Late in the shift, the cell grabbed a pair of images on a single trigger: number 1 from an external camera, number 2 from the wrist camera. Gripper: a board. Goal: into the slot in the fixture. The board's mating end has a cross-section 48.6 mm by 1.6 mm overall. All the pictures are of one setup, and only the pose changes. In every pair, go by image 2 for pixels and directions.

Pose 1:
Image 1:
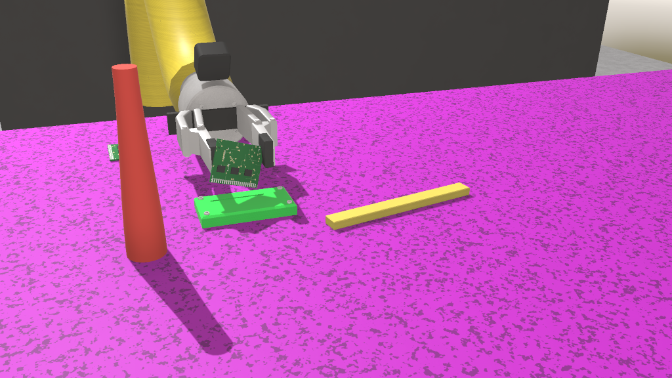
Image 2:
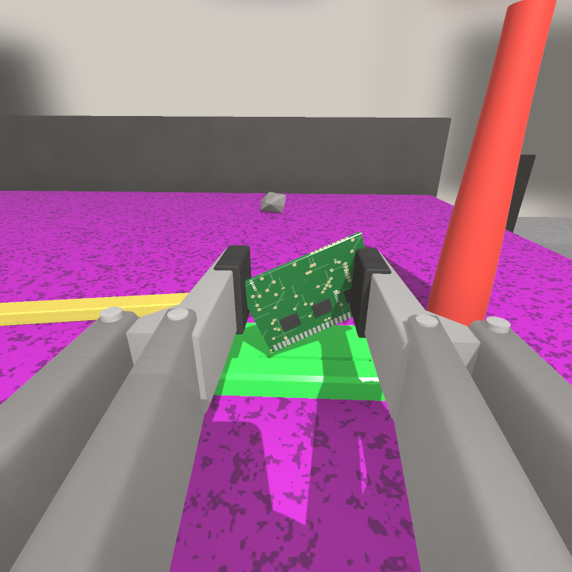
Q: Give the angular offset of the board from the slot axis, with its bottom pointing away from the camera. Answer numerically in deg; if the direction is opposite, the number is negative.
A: 17
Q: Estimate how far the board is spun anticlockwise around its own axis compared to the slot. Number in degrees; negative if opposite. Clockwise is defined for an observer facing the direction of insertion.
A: 17

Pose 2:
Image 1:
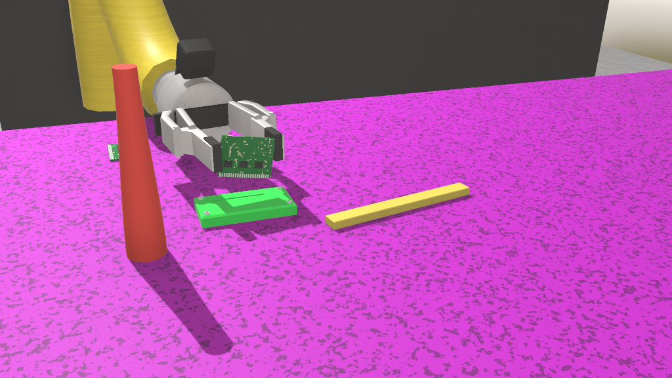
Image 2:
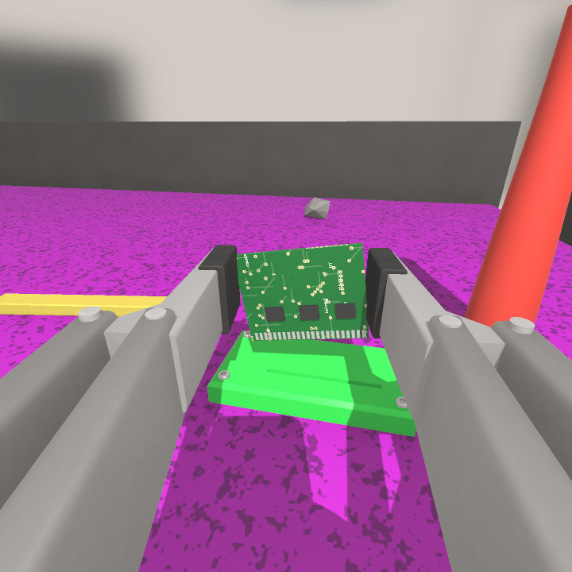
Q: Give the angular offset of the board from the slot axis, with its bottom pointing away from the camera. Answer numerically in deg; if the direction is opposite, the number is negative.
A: 0
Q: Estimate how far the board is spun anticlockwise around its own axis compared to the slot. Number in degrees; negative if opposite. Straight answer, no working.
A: 1
